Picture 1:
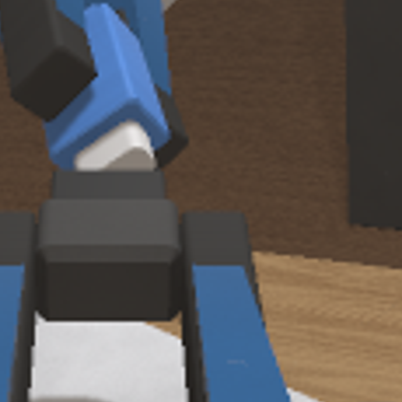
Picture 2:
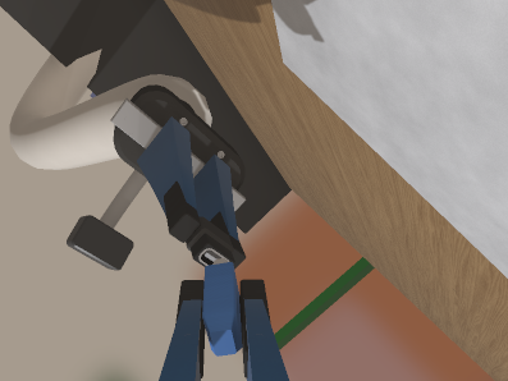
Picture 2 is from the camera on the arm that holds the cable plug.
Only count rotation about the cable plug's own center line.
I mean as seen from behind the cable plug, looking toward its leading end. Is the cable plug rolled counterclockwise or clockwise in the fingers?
Counterclockwise
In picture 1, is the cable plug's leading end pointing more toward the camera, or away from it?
Toward
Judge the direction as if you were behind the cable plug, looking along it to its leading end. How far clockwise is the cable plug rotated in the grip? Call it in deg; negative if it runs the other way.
-10
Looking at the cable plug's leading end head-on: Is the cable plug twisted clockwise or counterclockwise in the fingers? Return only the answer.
Clockwise
